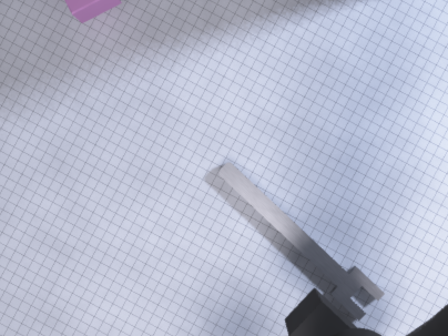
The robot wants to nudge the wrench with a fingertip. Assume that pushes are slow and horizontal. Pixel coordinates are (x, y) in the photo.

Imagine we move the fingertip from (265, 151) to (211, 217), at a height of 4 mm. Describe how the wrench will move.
It slides, and turns counterclockwise by about 25° (seen from above).
